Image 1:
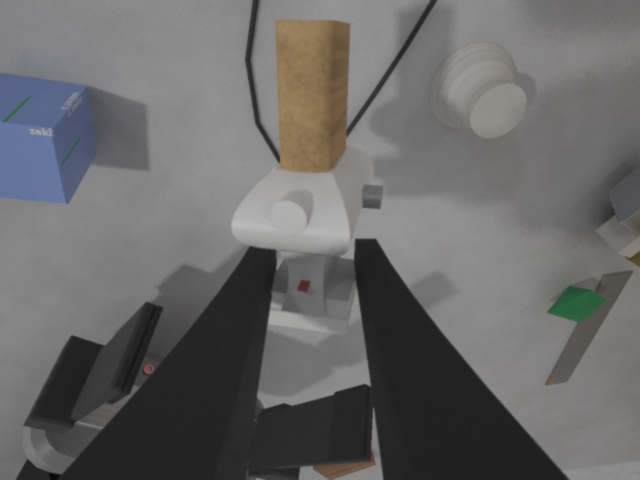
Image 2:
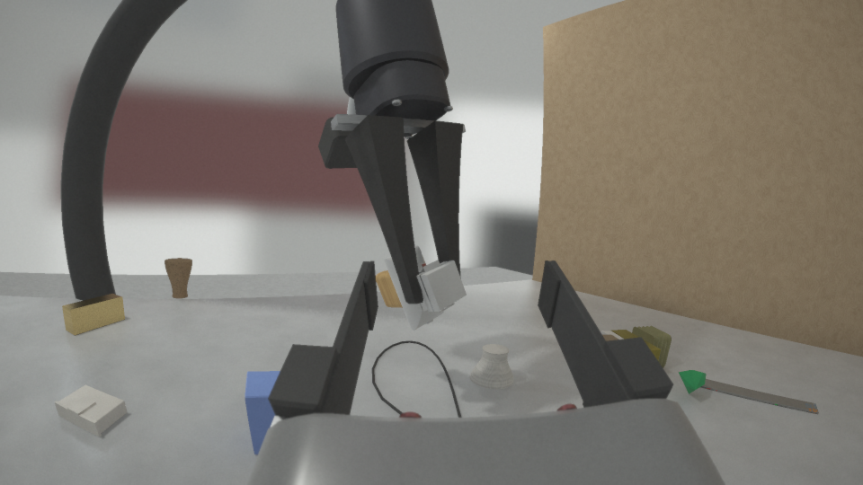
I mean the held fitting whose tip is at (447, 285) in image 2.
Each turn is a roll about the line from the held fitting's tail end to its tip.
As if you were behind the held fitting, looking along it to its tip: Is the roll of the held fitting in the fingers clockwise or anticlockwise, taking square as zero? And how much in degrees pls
12° clockwise
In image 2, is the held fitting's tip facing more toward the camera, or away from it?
Toward
